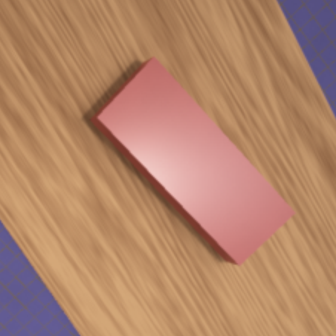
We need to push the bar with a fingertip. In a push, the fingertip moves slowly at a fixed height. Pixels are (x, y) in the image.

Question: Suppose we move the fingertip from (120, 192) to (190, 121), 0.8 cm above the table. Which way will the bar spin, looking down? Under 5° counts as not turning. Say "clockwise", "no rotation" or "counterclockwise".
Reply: clockwise
